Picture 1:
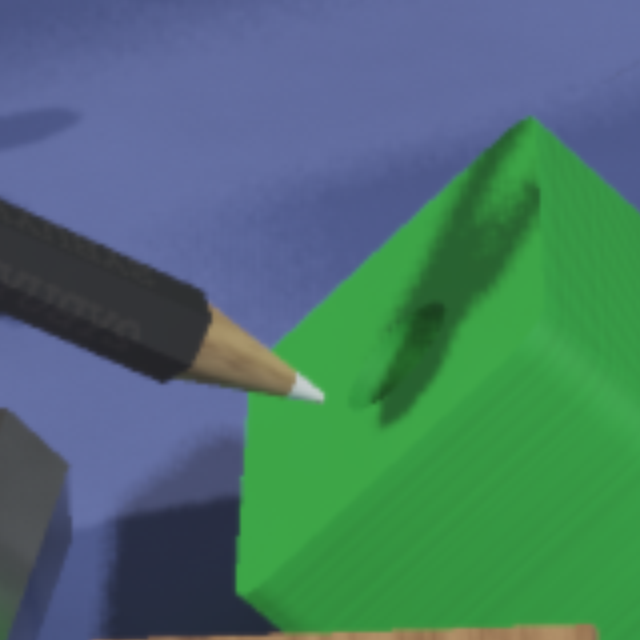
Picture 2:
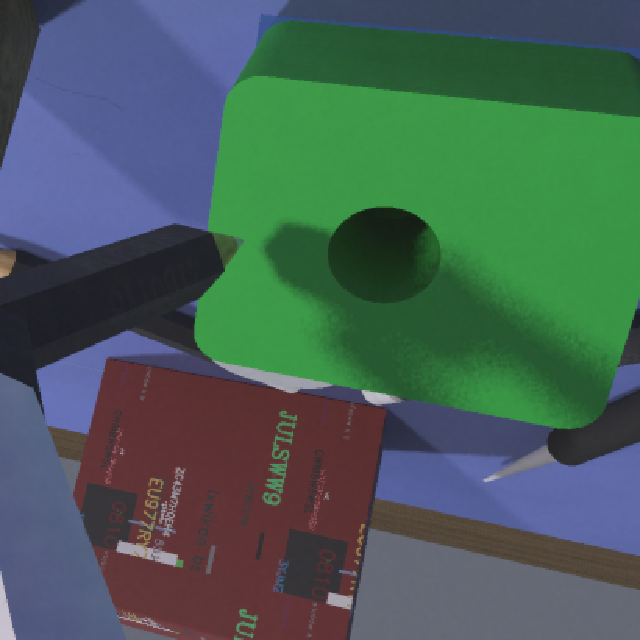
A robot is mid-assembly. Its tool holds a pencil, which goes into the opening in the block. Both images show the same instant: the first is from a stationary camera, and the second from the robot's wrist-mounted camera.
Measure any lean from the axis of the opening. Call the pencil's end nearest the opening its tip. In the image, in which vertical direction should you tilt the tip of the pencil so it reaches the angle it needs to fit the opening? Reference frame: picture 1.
Down

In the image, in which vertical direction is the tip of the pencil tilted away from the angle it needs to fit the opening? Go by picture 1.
Up

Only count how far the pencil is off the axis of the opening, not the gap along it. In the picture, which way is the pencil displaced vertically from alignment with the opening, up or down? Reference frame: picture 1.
Down

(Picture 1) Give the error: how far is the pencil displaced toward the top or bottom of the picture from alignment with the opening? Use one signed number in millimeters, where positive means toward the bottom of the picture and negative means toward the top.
+7.9 mm

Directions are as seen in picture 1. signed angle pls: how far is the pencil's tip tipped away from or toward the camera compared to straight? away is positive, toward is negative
+11°

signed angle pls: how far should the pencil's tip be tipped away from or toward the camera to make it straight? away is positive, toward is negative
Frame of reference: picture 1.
-11°

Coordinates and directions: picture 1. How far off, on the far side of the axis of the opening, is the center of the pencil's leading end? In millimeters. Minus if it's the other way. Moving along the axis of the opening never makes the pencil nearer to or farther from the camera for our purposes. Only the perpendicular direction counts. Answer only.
-15.7

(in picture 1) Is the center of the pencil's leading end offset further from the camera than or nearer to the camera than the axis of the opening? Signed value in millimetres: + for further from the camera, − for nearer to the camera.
-15.7
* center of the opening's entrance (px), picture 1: [396, 355]
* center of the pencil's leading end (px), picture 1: [321, 398]
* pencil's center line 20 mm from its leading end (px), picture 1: [150, 322]
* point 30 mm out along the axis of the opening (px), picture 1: [177, 163]
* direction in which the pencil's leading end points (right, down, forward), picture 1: [0.74, 0.44, 0.51]
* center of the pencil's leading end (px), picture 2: [239, 241]
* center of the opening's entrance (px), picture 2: [383, 255]
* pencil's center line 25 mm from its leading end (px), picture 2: [154, 273]
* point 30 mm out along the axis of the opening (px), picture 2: [369, 357]
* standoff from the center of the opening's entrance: 7.9 mm
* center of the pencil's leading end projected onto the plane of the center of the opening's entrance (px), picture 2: [248, 220]
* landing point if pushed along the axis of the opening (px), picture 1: [380, 450]
